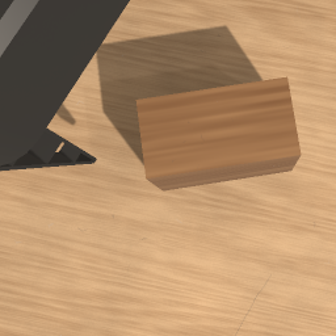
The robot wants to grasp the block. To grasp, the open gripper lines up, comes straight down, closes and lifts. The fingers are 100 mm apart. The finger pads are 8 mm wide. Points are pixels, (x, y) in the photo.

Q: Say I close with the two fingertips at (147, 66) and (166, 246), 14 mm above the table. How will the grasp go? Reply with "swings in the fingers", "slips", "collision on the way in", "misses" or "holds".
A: holds
